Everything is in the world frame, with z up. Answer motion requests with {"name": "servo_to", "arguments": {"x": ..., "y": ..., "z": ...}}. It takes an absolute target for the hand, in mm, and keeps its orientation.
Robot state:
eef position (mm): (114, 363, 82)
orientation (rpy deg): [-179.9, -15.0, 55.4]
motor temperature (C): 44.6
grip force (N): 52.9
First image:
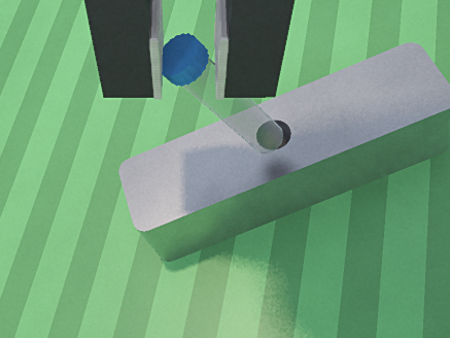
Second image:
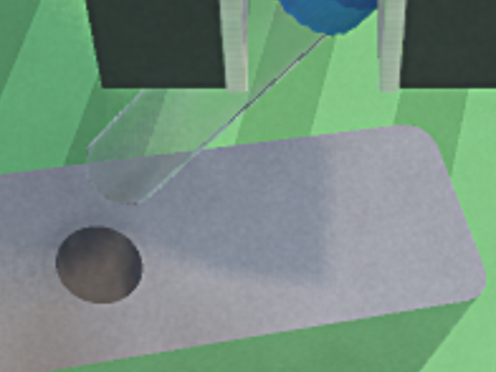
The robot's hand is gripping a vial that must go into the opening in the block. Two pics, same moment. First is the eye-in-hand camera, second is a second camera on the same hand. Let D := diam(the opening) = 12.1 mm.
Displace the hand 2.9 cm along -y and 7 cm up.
{"name": "servo_to", "arguments": {"x": 114, "y": 334, "z": 152}}
